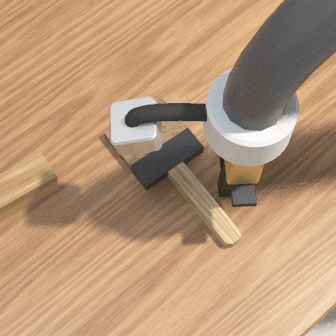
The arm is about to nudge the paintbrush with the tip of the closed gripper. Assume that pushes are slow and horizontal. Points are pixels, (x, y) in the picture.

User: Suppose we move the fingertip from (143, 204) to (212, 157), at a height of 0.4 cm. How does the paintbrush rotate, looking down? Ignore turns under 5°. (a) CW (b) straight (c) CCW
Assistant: c
